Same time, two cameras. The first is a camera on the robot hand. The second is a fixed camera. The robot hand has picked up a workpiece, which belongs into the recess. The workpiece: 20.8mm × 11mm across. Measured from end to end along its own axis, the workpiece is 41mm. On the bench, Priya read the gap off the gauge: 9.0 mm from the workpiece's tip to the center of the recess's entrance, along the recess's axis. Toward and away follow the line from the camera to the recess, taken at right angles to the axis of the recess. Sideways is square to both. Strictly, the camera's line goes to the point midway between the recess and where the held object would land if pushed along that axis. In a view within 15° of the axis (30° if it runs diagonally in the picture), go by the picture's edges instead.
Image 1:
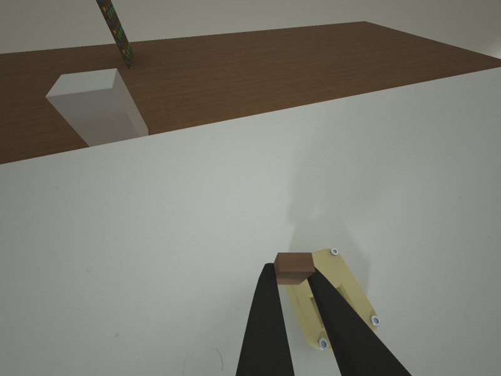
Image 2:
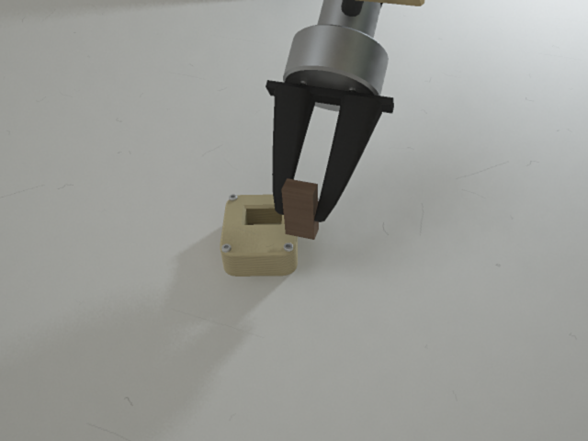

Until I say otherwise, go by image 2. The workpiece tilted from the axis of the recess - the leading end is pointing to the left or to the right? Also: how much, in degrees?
1 deg right
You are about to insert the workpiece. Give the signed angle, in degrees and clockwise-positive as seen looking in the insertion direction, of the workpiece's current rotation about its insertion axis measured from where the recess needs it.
+17°
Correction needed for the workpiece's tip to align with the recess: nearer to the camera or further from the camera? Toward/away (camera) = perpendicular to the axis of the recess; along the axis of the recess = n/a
Further
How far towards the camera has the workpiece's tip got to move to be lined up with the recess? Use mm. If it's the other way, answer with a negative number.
-29.2
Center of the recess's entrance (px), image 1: (331,304)
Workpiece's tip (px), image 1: (284,276)
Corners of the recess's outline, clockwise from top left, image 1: (310,297), (340,286), (354,310), (322,324)
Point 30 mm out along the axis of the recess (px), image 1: (349,299)
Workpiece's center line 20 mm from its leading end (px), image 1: (289,270)
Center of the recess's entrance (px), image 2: (263,214)
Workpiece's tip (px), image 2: (302,231)
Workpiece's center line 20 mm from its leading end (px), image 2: (301,210)
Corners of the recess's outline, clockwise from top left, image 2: (246,206), (282,206), (281,222), (244,223)
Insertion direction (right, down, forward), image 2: [0.04, 0.71, 0.70]
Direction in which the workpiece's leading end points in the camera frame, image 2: [0.05, 0.71, 0.70]
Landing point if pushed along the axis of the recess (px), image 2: (302,240)
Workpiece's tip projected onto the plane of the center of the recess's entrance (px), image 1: (282,279)
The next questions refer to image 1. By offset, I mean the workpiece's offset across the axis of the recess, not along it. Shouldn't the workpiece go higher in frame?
No
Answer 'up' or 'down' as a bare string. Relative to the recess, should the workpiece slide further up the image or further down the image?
down
